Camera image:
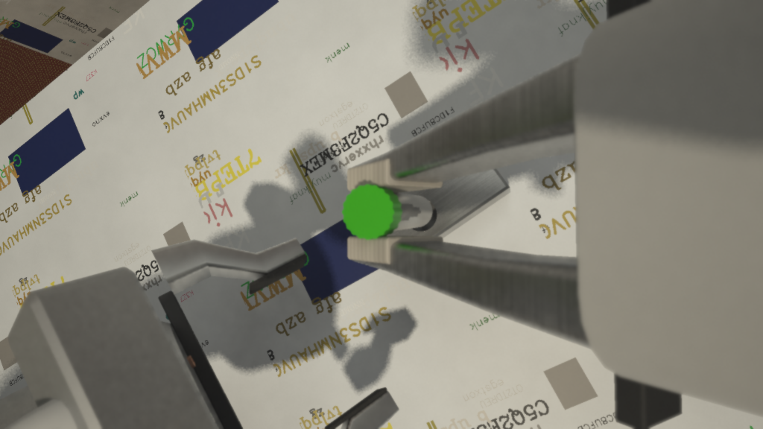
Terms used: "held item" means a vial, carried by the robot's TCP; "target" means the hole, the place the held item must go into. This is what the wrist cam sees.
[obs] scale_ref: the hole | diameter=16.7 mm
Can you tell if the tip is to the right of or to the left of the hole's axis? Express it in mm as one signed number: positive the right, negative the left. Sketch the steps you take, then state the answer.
Tip at (417, 211), hole at (420, 215)
Gap along the axis ≈ 7.8 mm
Pushed straight in, it lands at (420, 212)
Its miss has a component of 0.1 px to the left
Scale that way ≈ 1.93 px/mm
Offset = 0.1 / 1.93 = 0.1 mm
So: -0.1
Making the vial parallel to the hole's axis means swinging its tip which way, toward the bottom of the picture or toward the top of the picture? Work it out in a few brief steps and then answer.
Tip at (417, 211)
50 mm back along its center line: (383, 211)
If it were straight, that would be at (390, 206)
The difference has a component of 5.2 px toward the bottom of the picture
At about 2.59 px/mm, that's 5.2 / 2.59 = 2.0 mm
Its rear end leans asin(2.0 / 50) = 2° that way, so its tip points toward the top of the picture
So: Down
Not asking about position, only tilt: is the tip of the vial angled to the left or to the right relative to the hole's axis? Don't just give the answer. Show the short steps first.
Tip at (417, 211)
50 mm back along its center line: (383, 211)
If it were straight, that would be at (390, 206)
The difference has a component of 6.4 px to the left
At about 2.49 px/mm, that's 6.4 / 2.49 = 2.6 mm
Its rear end leans asin(2.6 / 50) = 3° that way, so its tip points to the right
So: Right
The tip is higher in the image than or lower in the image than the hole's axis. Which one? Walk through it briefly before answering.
Tip at (417, 211), hole at (420, 215)
Gap along the axis ≈ 7.8 mm
Pushed straight in, it lands at (420, 212)
Its miss has a component of 3.0 px toward the top of the picture
Scale that way ≈ 1.97 px/mm
Offset = 3.0 / 1.97 = 1.5 mm
So: Higher
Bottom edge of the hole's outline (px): (420, 231)
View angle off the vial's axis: 15 deg
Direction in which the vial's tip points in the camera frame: [0.33, -0.01, 0.94]
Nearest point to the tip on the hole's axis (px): (417, 214)
